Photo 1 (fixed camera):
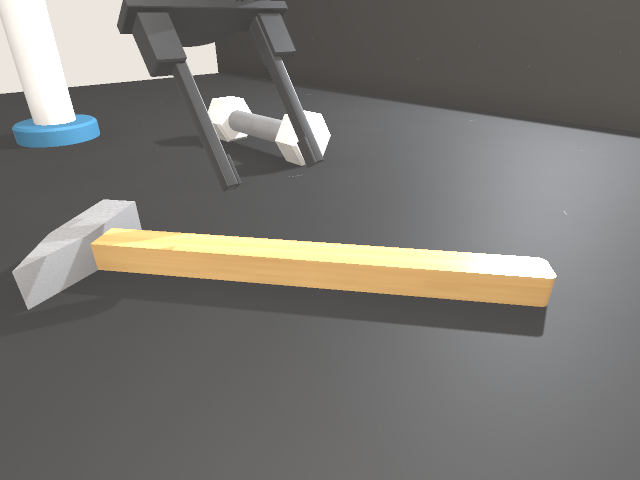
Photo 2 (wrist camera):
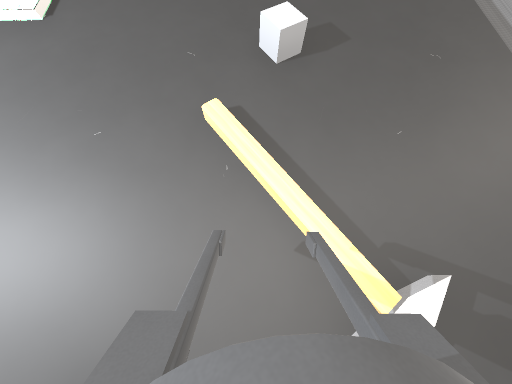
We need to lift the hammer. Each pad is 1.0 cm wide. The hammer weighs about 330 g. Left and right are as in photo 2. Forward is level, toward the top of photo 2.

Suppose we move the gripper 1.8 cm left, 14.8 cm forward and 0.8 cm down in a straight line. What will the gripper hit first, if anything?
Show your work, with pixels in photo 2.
Path of the gripper's tip: [265, 236] to [244, 88]
Height above the table: 4.2 cm to 3.5 cm
Nothing is in the way.
Answer: Nothing
